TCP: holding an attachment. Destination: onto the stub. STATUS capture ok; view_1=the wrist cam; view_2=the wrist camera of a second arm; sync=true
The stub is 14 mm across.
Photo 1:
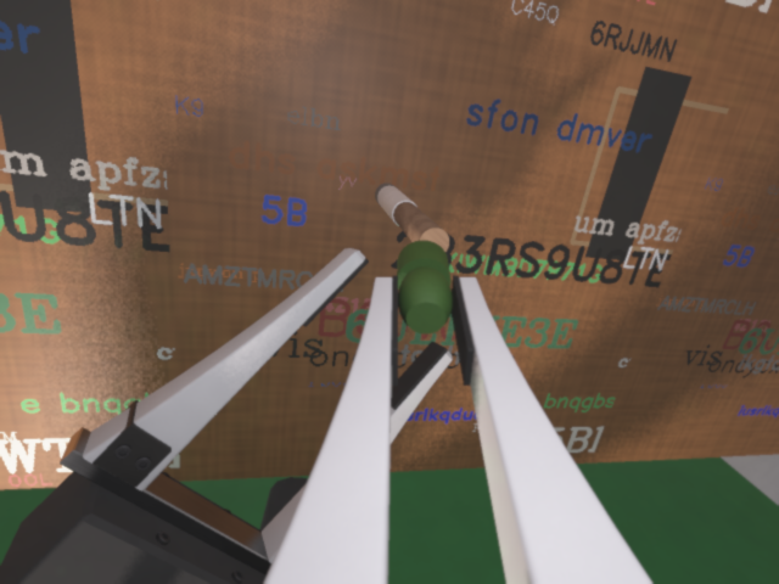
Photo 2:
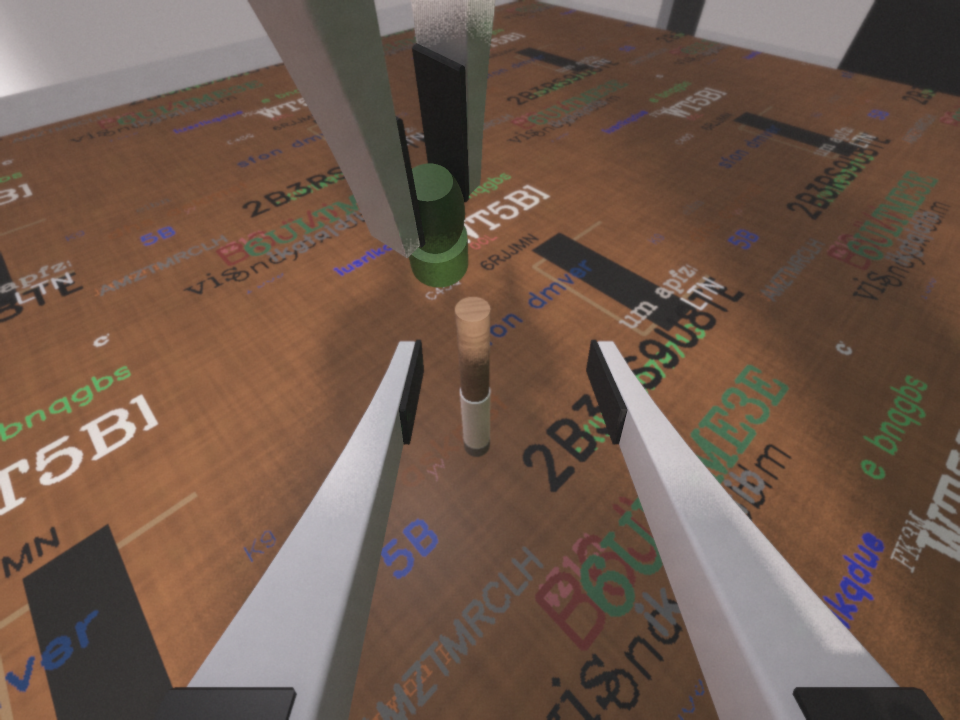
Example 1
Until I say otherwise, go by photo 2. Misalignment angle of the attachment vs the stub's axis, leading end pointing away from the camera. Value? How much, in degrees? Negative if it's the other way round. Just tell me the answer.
+17

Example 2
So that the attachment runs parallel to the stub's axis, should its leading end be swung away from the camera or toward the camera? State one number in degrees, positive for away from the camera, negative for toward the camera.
-17

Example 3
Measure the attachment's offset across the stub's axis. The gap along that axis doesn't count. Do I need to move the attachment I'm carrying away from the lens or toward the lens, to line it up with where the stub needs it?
I need to move it away from the lens.

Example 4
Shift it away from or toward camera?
Away
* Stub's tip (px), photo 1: (434, 243)
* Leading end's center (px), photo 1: (422, 262)
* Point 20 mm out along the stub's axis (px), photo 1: (448, 257)
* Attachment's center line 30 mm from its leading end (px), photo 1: (425, 309)
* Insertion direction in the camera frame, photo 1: [-0.21, -0.39, 0.90]
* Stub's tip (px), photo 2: (472, 308)
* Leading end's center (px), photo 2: (439, 263)
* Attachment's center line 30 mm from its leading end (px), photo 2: (430, 195)
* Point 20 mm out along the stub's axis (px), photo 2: (471, 268)
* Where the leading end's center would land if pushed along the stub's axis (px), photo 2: (446, 326)
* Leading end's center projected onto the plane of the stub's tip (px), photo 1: (404, 240)

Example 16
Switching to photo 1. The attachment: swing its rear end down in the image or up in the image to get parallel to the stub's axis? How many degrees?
Up, 11°

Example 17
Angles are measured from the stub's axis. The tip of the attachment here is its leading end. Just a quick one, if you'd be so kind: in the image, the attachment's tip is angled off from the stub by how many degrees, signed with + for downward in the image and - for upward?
-11°
